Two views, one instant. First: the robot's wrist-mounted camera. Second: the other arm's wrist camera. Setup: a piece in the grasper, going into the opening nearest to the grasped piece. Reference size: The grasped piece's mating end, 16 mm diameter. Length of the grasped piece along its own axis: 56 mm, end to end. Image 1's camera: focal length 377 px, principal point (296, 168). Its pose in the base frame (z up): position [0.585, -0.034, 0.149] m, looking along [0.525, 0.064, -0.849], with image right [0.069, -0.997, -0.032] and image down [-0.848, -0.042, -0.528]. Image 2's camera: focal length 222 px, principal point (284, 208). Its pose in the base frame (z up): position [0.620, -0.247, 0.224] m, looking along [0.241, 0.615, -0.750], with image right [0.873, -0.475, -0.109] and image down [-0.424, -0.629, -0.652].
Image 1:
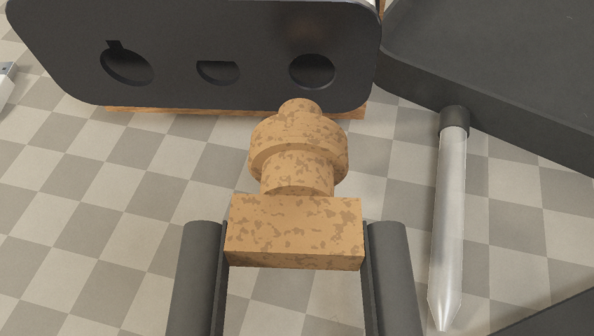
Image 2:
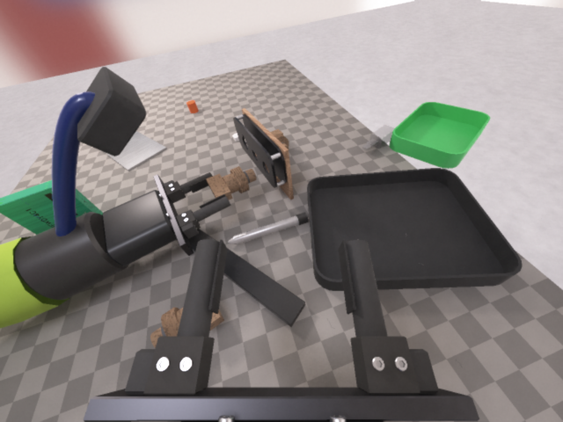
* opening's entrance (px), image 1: (311, 72)
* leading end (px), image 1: (300, 113)
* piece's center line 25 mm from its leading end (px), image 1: (297, 170)
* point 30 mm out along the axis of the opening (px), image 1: (307, 137)
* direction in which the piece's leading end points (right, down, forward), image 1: [0.04, -0.83, 0.56]
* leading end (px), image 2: (253, 174)
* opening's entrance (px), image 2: (265, 168)
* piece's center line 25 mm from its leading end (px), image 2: (235, 181)
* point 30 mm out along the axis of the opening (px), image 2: (244, 177)
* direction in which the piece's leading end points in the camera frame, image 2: [0.86, -0.42, 0.29]
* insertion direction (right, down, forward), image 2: [0.87, -0.42, 0.24]
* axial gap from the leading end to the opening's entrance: 16 mm
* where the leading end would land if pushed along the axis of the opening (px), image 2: (265, 169)
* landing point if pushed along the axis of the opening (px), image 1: (303, 80)
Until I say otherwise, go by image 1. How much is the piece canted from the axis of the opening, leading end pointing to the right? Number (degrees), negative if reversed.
-2
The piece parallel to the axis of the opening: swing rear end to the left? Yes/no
yes
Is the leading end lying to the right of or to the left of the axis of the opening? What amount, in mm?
3 mm left
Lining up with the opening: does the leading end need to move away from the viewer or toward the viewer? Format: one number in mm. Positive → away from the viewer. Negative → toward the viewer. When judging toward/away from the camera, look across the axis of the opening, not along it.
-4
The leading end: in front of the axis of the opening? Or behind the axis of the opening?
behind
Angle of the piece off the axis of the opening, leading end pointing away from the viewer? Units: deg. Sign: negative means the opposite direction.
3
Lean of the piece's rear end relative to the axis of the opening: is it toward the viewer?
yes
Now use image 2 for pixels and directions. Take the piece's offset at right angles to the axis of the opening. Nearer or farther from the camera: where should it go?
nearer
